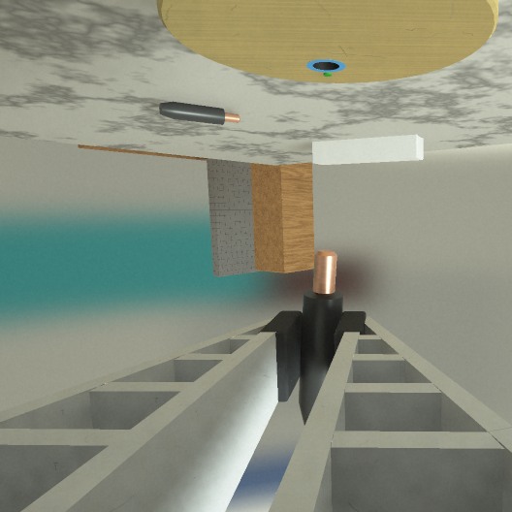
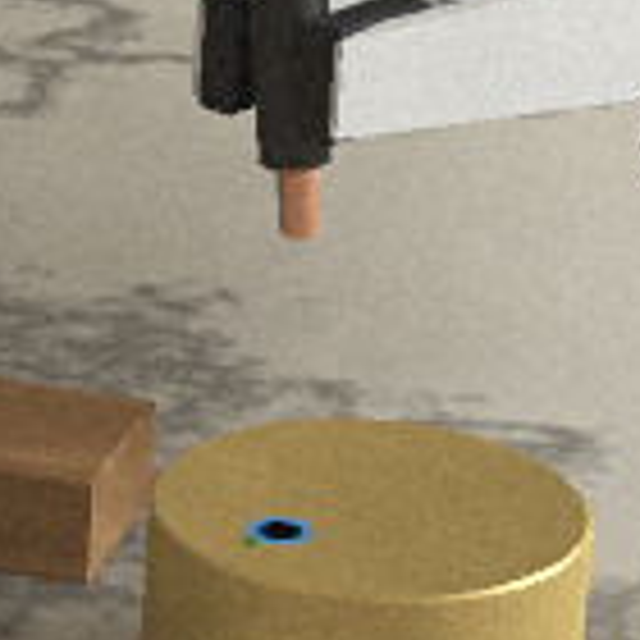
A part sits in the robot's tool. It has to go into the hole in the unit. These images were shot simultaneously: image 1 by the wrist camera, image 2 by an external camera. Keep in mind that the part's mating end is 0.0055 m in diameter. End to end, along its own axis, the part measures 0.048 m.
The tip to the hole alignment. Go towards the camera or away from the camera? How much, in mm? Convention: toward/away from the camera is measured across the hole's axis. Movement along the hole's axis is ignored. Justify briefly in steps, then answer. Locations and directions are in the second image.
The second image: tip at (300, 234), hole at (279, 531)
The first image: tip at (326, 250), hole at (326, 66)
Let g be the gap along the axis, d the offset away from the second image's camera, and s the offset to the right in the second image
s ≈ 0.1 mm
In the second image it looks 40.1 mm out along the axis: 0.91 g + 0.41 d = 40.1
In the first image it looks -0.9 mm across the axis (right is positive): -0.69 d + 0.73 s = -0.9
Solving: g = 43.4 mm, d = 1.4 mm
Answer: 1.4 mm towards
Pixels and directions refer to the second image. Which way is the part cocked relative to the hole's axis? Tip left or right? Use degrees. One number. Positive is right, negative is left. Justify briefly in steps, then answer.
Tip at (300, 234)
30 mm back along its center line: (287, 27)
If it were straight, that would be at (313, 26)
The difference has a component of 26.7 px left
At about 7.39 px/mm, that's 26.7 / 7.39 = 3.6 mm
Its tail end leans asin(3.6 / 30) = 7° that way, so its tip points right
Answer: 7
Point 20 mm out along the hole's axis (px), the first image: (327, 154)
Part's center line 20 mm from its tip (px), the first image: (321, 327)
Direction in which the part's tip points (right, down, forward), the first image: [0.08, -0.97, -0.23]
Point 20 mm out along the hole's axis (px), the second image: (288, 396)
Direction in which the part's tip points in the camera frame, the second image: [0.05, 0.97, 0.25]
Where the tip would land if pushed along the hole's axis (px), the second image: (280, 527)
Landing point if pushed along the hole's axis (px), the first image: (322, 64)
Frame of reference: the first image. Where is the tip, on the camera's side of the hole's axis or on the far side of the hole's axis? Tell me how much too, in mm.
1.1 mm to the camera's side
